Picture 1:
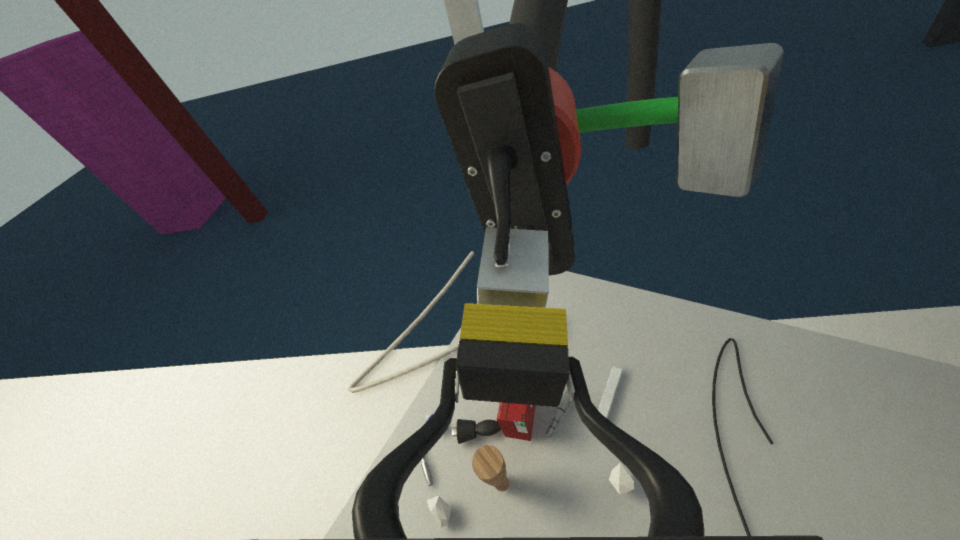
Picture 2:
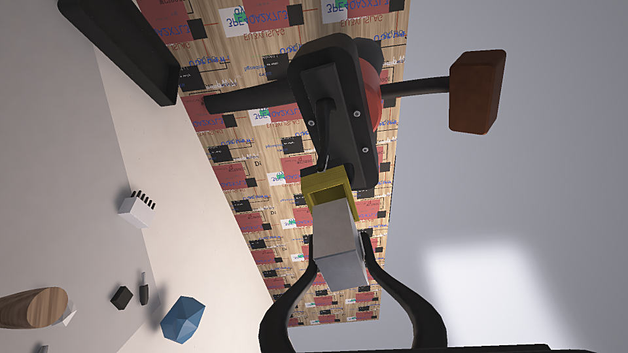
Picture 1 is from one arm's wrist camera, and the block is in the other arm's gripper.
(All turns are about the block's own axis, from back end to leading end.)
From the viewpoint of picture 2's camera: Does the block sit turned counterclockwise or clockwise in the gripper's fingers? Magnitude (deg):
Counterclockwise, 16°

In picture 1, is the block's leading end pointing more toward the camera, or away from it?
Toward
